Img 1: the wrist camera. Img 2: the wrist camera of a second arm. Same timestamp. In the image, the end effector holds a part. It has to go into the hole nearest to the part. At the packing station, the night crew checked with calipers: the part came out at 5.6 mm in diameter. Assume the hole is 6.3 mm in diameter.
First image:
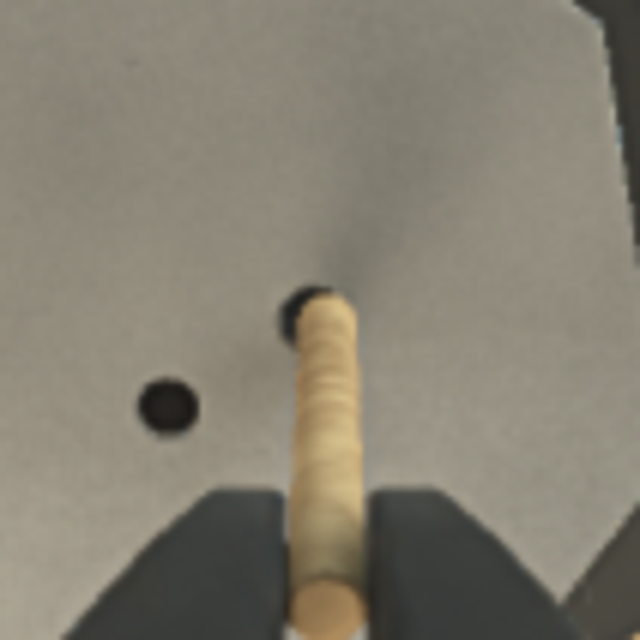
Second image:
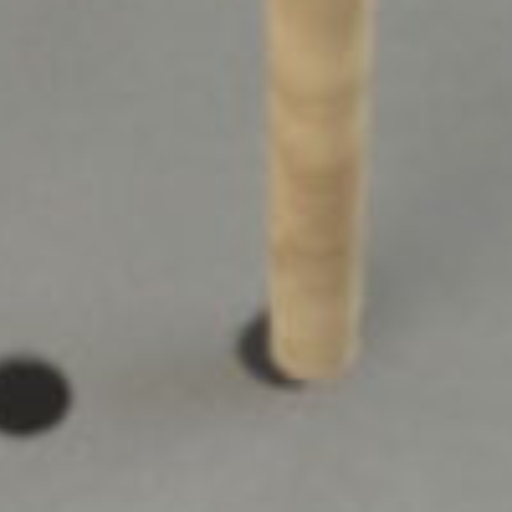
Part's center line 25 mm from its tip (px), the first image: (327, 401)
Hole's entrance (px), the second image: (289, 340)
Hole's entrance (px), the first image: (311, 319)
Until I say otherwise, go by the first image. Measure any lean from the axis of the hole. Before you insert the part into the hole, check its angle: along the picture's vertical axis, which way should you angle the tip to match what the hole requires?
Down
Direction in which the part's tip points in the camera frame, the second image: [0.01, 0.50, 0.87]
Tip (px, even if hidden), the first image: (328, 320)
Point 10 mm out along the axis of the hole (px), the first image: (310, 344)
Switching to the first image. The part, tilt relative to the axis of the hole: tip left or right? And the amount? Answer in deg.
0.2 degrees right
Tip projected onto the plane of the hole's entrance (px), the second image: (314, 348)
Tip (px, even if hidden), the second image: (314, 346)
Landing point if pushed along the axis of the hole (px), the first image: (328, 319)
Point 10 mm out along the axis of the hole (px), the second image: (292, 255)
